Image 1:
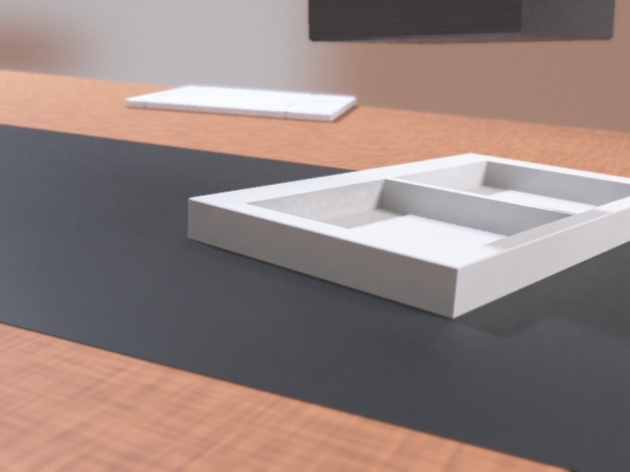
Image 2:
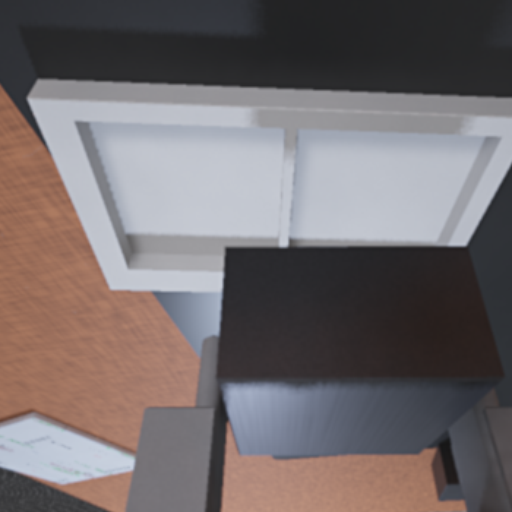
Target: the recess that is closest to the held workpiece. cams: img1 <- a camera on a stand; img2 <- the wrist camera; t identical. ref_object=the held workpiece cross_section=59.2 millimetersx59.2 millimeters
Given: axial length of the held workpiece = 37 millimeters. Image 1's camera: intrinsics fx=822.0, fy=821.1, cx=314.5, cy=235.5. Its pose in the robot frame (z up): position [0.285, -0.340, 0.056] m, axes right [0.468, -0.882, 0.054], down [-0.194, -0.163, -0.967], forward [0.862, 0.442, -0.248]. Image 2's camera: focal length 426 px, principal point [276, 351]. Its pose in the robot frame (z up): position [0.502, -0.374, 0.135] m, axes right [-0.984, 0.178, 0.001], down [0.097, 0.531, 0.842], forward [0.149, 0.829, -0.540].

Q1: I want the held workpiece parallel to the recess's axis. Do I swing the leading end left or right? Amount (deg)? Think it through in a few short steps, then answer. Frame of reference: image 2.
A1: Leading end at [332, 311]
30 mm back along its center line: [339, 403]
If it were straight, that would be at [340, 400]
The difference has a component of 1.6 px left
At about 3.73 px/mm, that's 1.6 / 3.73 = 0.4 mm
Its back end leans asin(0.4 / 30) = 1° that way, so its leading end points right
Final answer: 1° left

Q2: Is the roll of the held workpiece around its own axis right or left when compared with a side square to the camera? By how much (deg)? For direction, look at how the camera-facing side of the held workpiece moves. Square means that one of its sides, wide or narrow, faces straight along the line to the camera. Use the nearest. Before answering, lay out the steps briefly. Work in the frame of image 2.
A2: Across its leading end, its midline runs from [237, 311] to [426, 310]
Square to the camera, that would run from [239, 319] to [430, 302]
So it's rolled about 9° right
Final answer: 9° right

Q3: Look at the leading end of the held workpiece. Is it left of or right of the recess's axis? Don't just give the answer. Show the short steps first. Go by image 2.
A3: Leading end at [332, 311], recess at [376, 216]
Gap along the axis ≈ 43.6 mm
Pushed straight in, it lands at [323, 215]
Its miss has a component of 52.2 px left
Scale that way ≈ 2.84 px/mm
Offset = 52.2 / 2.84 = 18.4 mm
Final answer: left

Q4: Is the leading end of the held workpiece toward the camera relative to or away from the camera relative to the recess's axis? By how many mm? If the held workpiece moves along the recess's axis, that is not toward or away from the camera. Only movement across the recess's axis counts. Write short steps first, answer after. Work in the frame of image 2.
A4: Image 2: leading end at [332, 311], recess at [376, 216]
Image 1: leading end at [464, 40], recess at [411, 209]
Let g be the gap along the axis, d the offset away from image 2's camera, and s the offset to the right in image 2
s ≈ -18.4 mm
In image 2 it looks 23.9 mm out along the axis: 0.66 g + 0.75 d + 0.06 s = 23.9
In image 1 it looks 46.0 mm out along the axis: 0.98 g + 0.06 d - 0.2 s = 46.0
Solving: g = 43.5 mm, d = -4.9 mm
Final answer: 4.9 mm toward

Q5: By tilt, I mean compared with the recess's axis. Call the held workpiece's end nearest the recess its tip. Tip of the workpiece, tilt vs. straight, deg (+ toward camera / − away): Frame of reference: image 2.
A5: 4°

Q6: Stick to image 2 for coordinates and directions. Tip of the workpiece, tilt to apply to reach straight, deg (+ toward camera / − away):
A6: -4°

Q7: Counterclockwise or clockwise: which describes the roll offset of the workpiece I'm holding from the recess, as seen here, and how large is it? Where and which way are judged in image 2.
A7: Counterclockwise, 2°.

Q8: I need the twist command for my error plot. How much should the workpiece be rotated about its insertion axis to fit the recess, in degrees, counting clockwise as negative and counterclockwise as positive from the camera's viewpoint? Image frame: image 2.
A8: -2°
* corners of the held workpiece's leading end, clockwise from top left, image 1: [312, 41], [518, 35], [609, 40], [425, 44]
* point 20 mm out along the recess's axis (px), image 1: [418, 133]
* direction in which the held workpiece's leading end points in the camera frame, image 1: [0.01, 0.98, 0.21]
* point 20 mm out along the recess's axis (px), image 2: [383, 256]
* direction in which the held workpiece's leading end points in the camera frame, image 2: [-0.01, -0.88, 0.47]
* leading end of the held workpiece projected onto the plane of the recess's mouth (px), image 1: [448, 200]
